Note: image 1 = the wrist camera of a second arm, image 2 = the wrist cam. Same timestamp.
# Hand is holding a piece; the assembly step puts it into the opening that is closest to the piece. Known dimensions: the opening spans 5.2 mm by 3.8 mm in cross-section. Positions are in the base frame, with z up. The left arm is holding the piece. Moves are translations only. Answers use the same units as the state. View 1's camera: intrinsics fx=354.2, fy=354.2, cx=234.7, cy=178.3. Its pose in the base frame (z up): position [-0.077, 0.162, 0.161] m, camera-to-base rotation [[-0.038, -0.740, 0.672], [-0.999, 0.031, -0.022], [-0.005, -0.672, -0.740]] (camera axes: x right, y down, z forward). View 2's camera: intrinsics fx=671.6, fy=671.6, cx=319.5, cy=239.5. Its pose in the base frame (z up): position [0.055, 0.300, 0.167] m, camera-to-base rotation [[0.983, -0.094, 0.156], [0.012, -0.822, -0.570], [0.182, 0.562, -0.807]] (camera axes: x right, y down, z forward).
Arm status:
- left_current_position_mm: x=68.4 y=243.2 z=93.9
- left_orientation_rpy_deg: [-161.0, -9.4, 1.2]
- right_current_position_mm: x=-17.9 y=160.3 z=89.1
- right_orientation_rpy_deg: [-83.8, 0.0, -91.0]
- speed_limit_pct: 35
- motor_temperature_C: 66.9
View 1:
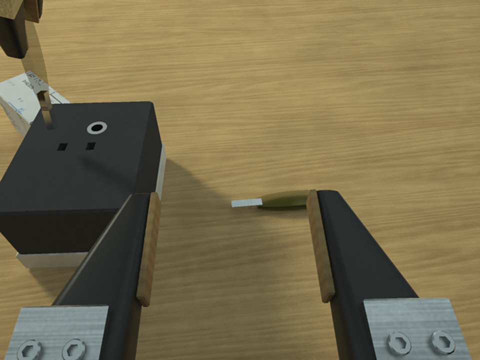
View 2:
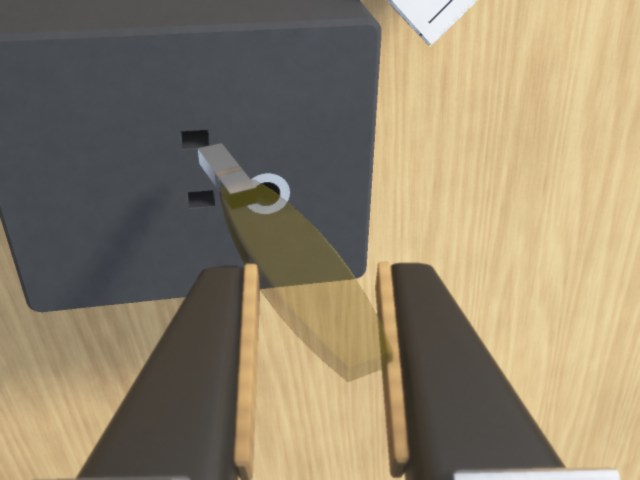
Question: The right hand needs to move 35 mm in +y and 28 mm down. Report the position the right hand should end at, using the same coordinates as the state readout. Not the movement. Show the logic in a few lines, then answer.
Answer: Now at x=-17.9 y=160.3 z=89.1
Move by x=0.0 y=35.0 z=-28.0
x: -17.9 + 0.0 = -17.9
y: 160.3 + 35.0 = 195.3
z: 89.1 - 28.0 = 61.1
So: x=-17.9 y=195.3 z=61.1
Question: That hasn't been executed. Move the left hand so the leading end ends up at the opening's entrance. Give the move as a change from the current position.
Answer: x=-2.6 y=-1.8 z=-9.6
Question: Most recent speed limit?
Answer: 35%
